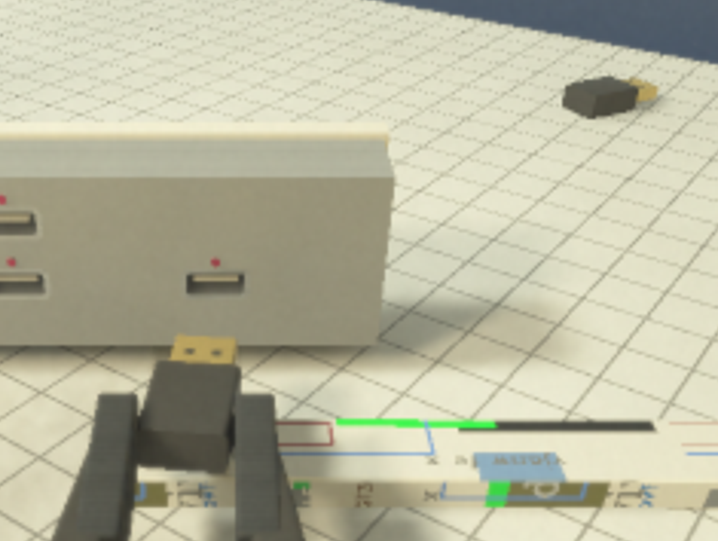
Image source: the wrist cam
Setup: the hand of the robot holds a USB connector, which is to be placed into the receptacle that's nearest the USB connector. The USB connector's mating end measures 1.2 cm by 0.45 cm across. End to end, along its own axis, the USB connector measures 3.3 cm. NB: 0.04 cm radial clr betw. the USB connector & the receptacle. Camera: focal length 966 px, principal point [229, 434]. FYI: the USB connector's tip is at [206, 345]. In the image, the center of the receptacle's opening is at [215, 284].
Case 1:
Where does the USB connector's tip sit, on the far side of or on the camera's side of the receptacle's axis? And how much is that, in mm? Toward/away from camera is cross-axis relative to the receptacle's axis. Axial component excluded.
far side, 0.2 mm

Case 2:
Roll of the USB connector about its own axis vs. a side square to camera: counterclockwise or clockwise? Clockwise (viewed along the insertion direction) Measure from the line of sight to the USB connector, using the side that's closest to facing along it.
counterclockwise

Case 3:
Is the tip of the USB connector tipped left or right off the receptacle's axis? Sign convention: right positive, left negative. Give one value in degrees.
6

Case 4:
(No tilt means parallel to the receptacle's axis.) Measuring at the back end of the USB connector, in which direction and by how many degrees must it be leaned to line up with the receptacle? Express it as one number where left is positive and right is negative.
-6°

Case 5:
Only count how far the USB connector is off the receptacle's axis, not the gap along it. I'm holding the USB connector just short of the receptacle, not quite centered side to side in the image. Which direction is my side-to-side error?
Leftward.

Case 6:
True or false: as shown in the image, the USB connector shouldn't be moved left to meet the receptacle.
True

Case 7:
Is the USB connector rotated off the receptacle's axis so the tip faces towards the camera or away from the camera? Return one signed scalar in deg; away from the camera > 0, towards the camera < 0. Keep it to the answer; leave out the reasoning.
0
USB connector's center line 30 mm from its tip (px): [184, 440]
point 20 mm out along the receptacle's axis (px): [214, 333]
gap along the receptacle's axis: 24.1 mm
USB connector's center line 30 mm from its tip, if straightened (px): [203, 440]
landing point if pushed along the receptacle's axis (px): [208, 284]
